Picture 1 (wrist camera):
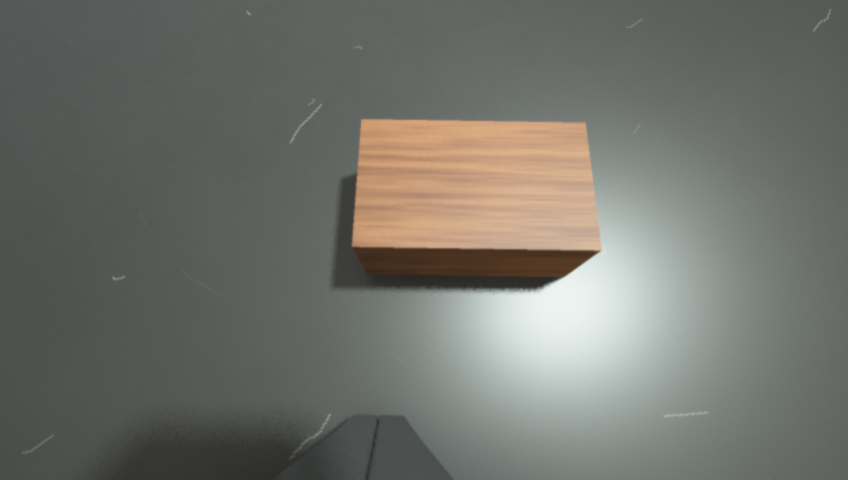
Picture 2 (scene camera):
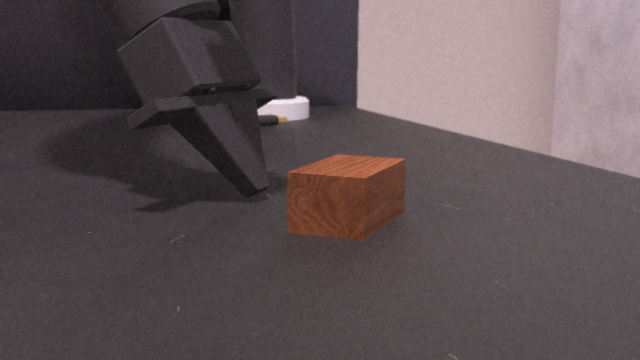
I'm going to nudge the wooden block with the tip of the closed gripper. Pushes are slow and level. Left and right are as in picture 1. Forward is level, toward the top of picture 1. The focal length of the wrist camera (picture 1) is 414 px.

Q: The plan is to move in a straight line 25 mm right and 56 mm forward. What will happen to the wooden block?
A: It slides along with almost no turn.

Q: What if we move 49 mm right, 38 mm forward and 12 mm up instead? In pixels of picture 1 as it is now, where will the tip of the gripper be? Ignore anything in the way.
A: (582, 261)
